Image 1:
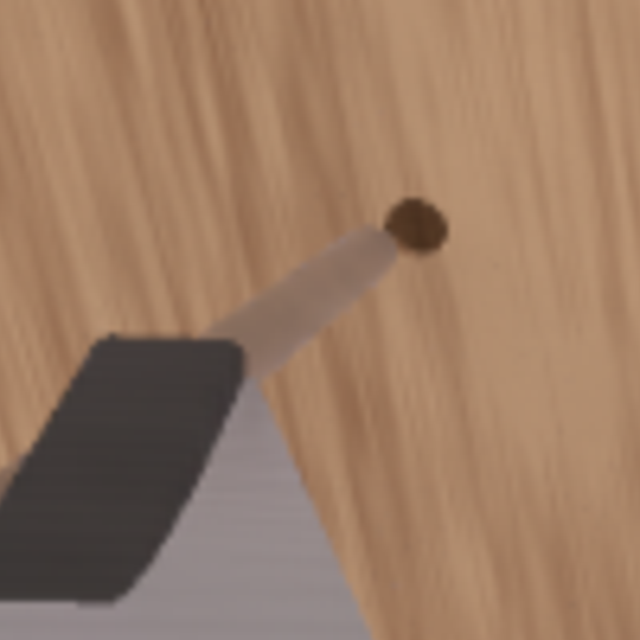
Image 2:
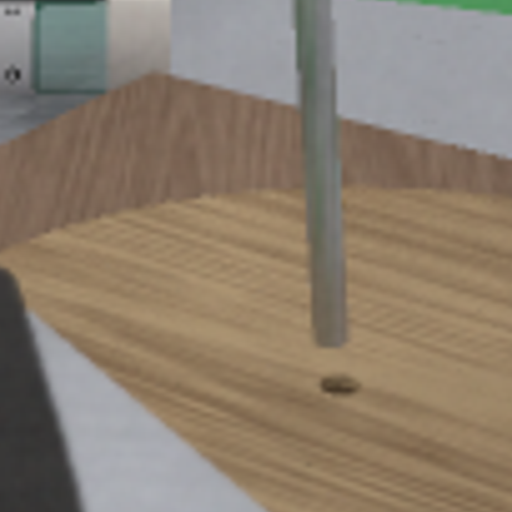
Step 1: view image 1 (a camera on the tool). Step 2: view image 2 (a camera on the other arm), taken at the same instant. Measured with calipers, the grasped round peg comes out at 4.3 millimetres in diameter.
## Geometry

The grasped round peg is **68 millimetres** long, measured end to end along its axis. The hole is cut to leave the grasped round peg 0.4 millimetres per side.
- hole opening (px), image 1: [416, 228]
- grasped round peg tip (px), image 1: [369, 252]
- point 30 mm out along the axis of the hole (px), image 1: [312, 374]
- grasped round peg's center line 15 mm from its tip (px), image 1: [316, 293]
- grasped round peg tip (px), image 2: [331, 341]
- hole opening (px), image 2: [340, 385]
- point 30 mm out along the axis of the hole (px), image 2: [355, 159]
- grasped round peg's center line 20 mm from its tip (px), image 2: [322, 183]
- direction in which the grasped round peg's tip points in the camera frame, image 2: [0.09, 0.95, 0.31]
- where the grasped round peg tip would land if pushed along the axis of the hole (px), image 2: [328, 390]
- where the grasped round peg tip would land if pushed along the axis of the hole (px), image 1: [390, 225]

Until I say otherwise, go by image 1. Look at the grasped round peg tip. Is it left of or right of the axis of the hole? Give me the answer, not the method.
left

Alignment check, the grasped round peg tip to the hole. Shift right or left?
right

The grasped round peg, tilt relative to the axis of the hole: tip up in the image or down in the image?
down

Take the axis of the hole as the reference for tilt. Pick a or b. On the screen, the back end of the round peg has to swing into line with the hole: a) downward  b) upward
a

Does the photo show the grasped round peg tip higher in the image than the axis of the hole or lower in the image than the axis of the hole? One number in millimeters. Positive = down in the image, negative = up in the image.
-0.3

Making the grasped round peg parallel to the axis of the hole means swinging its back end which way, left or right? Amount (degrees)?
1° left
